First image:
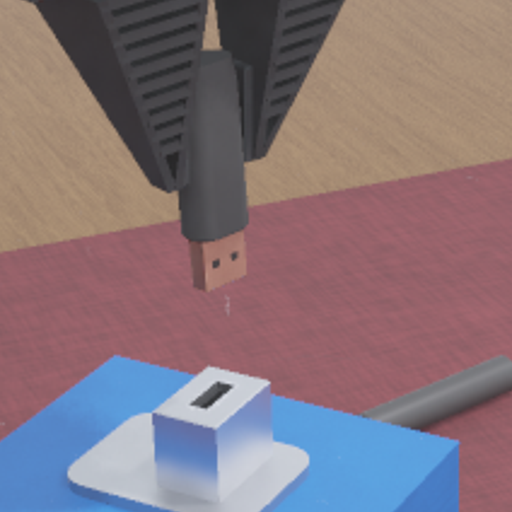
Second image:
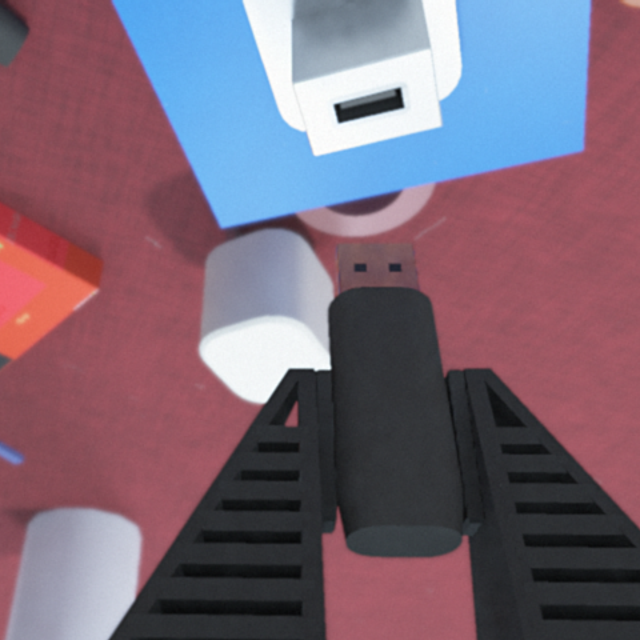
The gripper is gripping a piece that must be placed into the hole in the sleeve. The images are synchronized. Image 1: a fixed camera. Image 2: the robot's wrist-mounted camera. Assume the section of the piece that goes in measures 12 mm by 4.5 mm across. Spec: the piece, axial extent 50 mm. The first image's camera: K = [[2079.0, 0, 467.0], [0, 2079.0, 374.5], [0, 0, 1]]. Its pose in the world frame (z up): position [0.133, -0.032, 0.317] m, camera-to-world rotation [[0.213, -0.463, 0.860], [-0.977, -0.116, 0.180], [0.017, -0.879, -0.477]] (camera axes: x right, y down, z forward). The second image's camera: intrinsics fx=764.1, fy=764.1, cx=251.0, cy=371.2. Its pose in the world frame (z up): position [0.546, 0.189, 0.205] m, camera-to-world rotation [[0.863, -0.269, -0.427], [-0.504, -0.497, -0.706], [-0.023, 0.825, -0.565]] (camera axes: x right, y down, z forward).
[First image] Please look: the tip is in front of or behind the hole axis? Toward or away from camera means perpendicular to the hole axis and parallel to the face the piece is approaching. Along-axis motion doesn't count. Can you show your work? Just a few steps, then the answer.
The first image: tip at (220, 281), hole at (212, 395)
The second image: tip at (373, 252), hole at (368, 105)
Let g be the gap along the axis, d the offset away from the first image's camera, and s the offset to the right in the first image
s ≈ 3.0 mm
In the first image it looks 24.3 mm out along the axis: 0.88 g + 0.48 d = 24.3
In the second image it looks 22.1 mm out along the axis: 0.6 g - 0.49 d + 0.63 s = 22.1
Solving: g = 30.0 mm, d = -4.5 mm
Final answer: in front
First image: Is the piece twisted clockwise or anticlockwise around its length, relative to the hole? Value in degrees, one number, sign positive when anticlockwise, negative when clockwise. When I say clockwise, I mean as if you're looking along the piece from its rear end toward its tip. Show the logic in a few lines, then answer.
Across its tip, its midline runs from (199, 290) to (240, 272)
Matched to the hole, that would run from (205, 292) to (234, 271)
So it's rolled about 16° clockwise
Final answer: -16
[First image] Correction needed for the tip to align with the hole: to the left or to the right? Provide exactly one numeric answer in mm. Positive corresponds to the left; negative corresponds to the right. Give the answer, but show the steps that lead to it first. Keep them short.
Tip at (220, 281), hole at (212, 395)
Gap along the axis ≈ 30.2 mm
Pushed straight in, it lands at (225, 404)
Its miss has a component of 13.3 px to the right
Scale that way ≈ 4.52 px/mm
Offset = 13.3 / 4.52 = 2.9 mm
Final answer: 2.9
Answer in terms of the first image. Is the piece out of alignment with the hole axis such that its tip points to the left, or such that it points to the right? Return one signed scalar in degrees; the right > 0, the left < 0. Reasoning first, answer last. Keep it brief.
Tip at (220, 281)
30 mm back along its center line: (208, 150)
If it were straight, that would be at (214, 152)
The difference has a component of 5.9 px to the left
At about 4.83 px/mm, that's 5.9 / 4.83 = 1.2 mm
Its rear end leans asin(1.2 / 30) = 2° that way, so its tip points to the right
Final answer: 2
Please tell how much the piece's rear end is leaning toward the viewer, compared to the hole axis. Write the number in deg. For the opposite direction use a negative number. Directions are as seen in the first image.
-3
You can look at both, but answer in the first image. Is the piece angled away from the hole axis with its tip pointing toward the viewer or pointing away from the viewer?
toward
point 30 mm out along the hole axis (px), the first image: (206, 274)
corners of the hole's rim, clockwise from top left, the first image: (188, 405), (217, 381), (235, 385), (206, 409)
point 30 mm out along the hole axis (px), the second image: (381, 228)
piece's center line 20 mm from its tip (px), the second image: (383, 349)
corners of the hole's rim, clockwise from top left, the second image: (331, 103), (401, 85), (405, 108), (337, 124)
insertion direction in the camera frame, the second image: [0.02, -0.82, 0.56]
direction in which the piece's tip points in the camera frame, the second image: [0.03, -0.79, 0.61]
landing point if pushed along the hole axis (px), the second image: (362, 130)
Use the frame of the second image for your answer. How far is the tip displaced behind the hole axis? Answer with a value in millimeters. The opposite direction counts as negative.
5.0
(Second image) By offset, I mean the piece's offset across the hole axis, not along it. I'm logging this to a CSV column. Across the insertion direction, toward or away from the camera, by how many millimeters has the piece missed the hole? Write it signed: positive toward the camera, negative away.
-5.0
